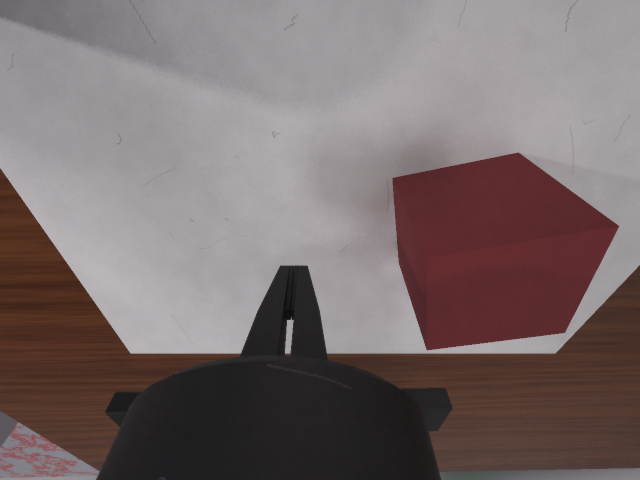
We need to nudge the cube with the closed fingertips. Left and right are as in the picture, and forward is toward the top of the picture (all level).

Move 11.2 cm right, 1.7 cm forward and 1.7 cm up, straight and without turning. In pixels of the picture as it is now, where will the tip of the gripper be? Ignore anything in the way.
[597, 265]

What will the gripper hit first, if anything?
The cube

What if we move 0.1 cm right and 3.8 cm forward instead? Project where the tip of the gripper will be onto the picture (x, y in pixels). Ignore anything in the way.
[291, 193]

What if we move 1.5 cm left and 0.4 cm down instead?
[261, 264]
